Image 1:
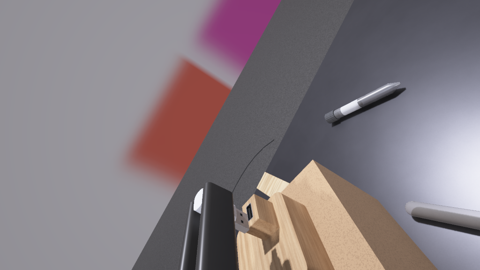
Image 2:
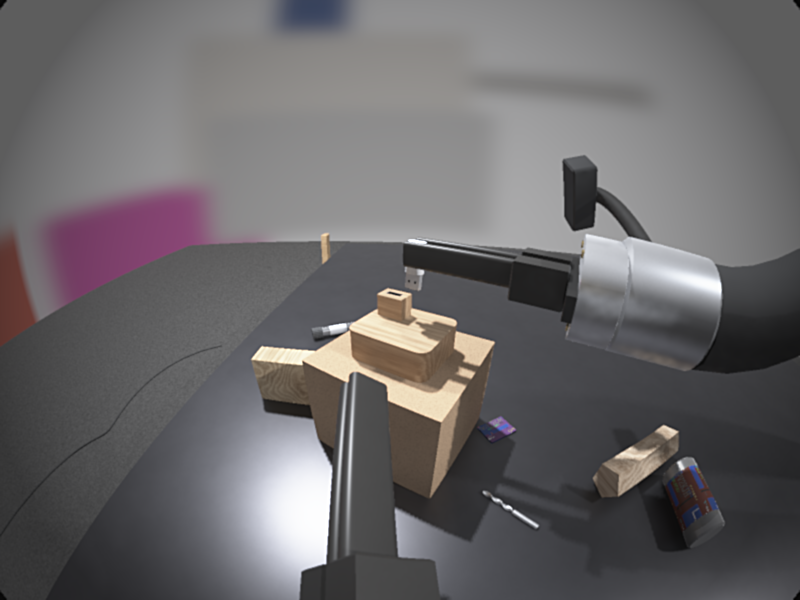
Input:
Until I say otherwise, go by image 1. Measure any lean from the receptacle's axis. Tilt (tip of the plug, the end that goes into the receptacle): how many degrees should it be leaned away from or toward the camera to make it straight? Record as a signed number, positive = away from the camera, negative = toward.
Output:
-4°
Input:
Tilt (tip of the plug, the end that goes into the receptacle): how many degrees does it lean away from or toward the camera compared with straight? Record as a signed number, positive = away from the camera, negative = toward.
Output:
4°
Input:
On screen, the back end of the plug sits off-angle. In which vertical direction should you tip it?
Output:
Down
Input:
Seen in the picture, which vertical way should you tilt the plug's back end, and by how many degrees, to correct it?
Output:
Down, 3°
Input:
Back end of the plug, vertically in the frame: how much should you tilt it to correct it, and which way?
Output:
3°, down
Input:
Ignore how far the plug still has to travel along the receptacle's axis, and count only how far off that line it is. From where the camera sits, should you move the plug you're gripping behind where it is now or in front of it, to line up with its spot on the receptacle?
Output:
Behind
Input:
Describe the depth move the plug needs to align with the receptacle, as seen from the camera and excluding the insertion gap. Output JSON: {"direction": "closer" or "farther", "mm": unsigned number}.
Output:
{"direction": "farther", "mm": 13.1}
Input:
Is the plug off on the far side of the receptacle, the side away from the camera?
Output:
No
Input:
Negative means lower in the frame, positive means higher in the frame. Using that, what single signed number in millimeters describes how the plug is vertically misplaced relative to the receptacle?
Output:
-7.7 mm
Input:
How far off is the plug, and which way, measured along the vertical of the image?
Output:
7.7 mm toward the bottom
